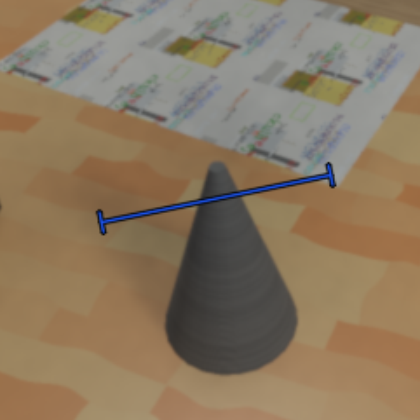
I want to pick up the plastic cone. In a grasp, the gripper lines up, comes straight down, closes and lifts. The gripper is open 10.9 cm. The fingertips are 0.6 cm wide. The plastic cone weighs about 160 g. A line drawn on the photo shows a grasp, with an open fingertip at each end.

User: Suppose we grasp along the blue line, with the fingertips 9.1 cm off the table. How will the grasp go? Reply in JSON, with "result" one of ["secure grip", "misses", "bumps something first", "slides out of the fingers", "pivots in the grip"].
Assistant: {"result": "secure grip"}
